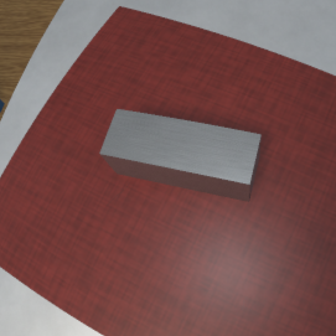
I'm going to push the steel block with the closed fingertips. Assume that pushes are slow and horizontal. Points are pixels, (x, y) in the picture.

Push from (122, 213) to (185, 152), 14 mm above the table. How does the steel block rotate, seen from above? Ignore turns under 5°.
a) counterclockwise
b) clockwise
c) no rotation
b
